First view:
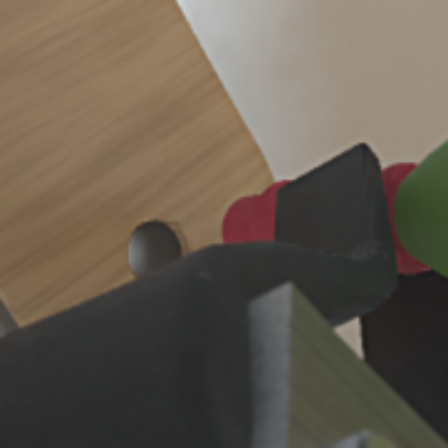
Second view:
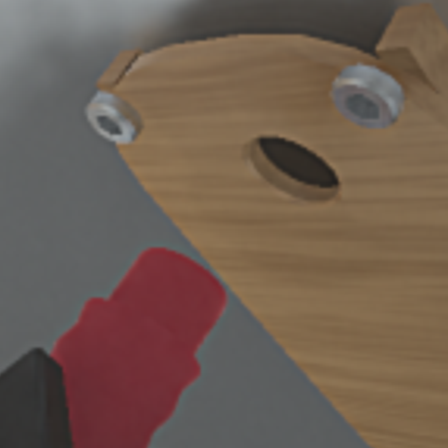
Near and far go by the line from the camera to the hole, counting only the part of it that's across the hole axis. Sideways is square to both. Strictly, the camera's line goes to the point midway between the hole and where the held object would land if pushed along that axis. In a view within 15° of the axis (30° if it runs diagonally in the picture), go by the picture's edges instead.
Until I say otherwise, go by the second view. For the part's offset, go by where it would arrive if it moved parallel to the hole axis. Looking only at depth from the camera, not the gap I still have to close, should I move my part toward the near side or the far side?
Toward the near side.
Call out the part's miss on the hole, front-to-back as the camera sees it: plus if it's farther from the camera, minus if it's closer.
+3.4 mm
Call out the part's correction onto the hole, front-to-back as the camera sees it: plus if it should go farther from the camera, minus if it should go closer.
-3.4 mm
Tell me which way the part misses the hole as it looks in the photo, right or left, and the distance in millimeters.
Left, 2.9 millimeters
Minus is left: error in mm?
-2.9 mm
